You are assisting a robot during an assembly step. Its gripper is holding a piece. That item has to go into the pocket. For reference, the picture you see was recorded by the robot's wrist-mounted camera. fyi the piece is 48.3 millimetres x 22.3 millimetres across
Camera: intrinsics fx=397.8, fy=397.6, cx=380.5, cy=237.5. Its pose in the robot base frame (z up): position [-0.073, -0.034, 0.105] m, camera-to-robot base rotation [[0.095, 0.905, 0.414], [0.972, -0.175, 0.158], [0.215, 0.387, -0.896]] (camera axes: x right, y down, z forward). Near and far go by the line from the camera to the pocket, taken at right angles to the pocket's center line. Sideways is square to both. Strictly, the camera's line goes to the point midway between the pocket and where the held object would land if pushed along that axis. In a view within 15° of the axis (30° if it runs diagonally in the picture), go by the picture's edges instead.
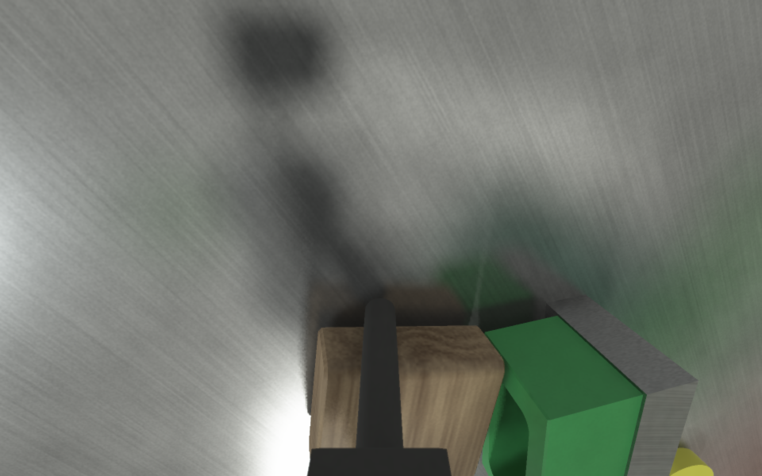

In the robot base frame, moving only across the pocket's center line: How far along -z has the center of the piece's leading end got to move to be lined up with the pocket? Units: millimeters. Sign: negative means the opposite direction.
-9.4
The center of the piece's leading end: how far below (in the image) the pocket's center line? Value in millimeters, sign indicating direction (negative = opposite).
-15.4
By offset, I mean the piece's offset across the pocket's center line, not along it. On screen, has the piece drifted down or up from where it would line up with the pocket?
Up
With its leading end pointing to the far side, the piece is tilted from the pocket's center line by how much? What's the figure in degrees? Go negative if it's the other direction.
11
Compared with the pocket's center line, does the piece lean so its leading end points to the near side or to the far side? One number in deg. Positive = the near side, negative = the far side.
-11
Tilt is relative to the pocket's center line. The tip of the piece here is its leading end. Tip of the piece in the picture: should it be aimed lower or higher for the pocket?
higher
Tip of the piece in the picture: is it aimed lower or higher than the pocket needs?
lower
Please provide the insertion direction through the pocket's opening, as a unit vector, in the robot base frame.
[0.00, 1.00, 0.00]
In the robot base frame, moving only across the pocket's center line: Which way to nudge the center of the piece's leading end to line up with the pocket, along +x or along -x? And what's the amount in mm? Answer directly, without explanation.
13.1 mm +x
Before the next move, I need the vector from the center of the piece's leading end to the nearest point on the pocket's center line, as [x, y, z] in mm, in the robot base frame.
[13.1, 0.0, 9.4]
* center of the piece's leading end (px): (474, 401)
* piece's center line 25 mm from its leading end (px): (402, 406)
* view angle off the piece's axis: 64 degrees
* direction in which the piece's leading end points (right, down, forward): [0.97, 0.04, 0.25]
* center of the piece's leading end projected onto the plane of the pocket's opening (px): (493, 396)
